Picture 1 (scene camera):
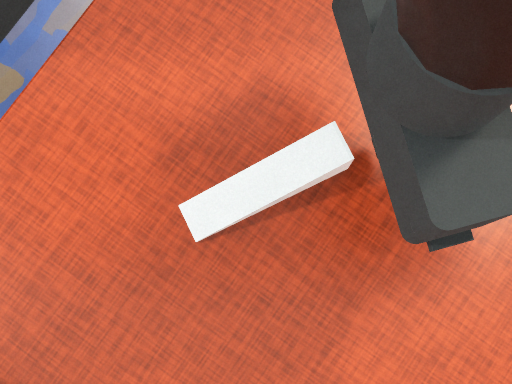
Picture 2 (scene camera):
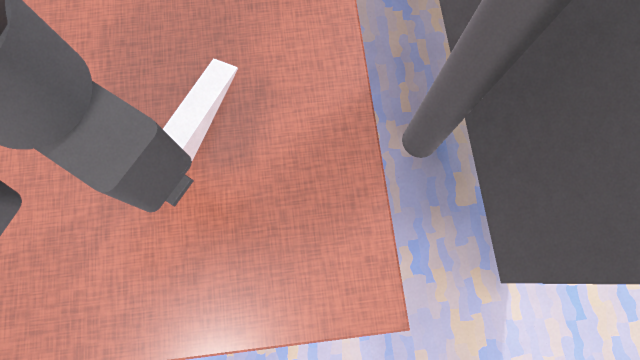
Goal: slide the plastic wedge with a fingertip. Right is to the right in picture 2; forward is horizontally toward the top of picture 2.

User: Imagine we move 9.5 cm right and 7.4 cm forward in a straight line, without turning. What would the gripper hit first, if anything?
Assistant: The plastic wedge
